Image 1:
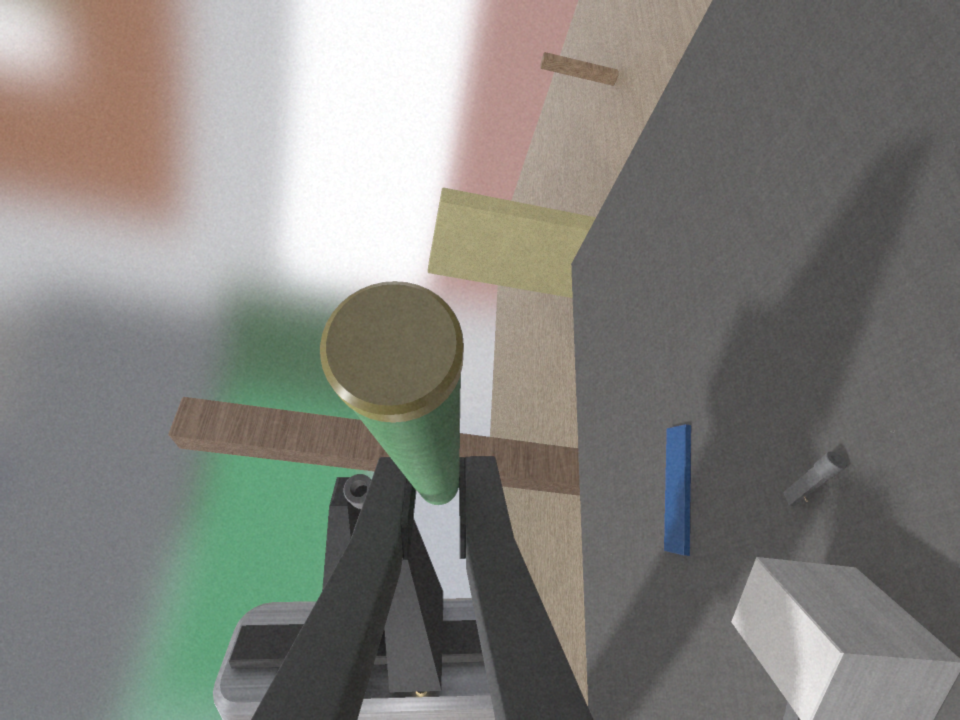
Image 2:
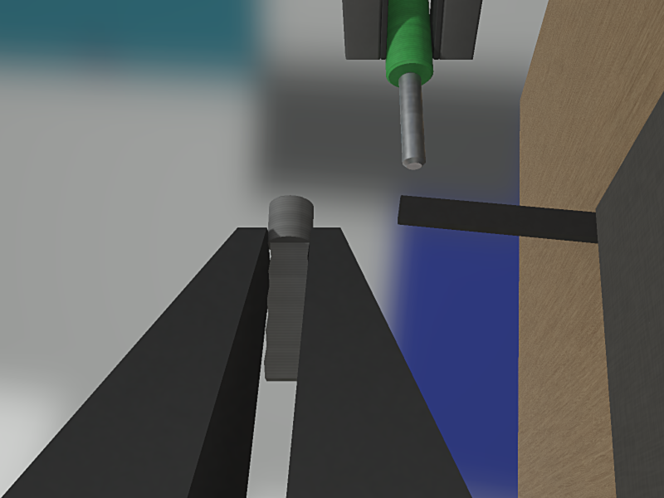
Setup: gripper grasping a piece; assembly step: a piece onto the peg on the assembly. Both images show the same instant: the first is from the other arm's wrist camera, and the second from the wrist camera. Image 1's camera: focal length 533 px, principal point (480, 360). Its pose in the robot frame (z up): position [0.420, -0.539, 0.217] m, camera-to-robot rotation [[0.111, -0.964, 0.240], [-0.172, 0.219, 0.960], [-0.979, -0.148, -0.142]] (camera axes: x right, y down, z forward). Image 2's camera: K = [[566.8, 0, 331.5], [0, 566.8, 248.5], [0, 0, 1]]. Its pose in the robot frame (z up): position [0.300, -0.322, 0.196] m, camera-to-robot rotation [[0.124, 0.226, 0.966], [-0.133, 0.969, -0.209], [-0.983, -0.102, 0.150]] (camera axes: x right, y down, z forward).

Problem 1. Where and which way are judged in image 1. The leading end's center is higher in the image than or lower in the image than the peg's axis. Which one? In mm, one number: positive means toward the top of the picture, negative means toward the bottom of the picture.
1.7
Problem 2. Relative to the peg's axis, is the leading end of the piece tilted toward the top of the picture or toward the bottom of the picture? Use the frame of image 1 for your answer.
Up
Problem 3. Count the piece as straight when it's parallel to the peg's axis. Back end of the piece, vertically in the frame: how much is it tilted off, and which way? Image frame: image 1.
6°, down
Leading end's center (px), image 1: (358, 488)
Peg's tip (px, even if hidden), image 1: (441, 492)
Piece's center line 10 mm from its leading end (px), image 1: (363, 494)
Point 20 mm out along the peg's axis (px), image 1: (442, 497)
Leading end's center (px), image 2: (291, 205)
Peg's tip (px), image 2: (414, 166)
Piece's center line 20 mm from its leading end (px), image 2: (288, 291)
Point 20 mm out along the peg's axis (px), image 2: (418, 252)
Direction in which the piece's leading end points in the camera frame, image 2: [0.00, -0.91, 0.41]
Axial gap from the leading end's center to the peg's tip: 8.5 mm
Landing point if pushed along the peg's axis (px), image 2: (292, 170)
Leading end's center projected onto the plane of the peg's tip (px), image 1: (353, 485)
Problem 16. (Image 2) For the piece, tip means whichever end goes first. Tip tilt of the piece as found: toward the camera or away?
As found, the tip is tilted 6° away from the camera.
